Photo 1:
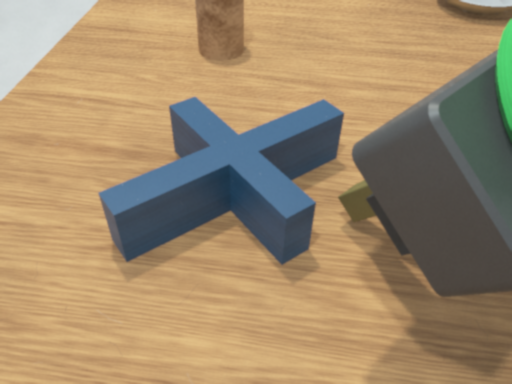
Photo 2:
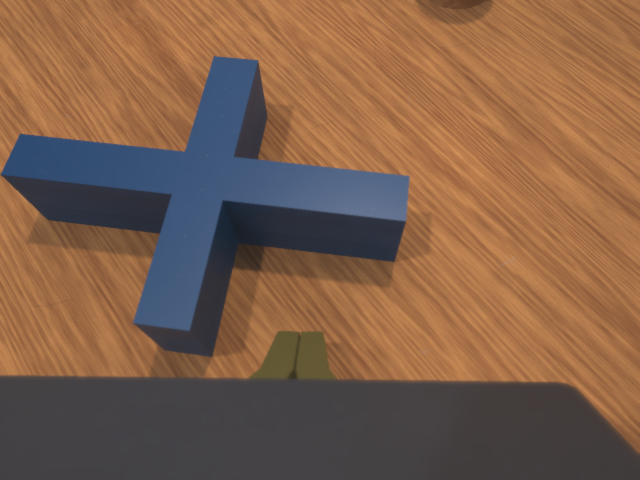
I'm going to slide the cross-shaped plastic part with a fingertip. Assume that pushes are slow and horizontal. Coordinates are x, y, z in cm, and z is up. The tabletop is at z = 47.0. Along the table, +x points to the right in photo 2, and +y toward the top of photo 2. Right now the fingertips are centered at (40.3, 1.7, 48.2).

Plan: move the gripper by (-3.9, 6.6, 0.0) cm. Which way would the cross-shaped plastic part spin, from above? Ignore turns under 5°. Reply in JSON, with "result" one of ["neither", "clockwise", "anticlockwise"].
{"result": "neither"}

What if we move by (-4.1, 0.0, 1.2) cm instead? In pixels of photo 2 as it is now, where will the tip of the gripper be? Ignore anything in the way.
(153, 344)
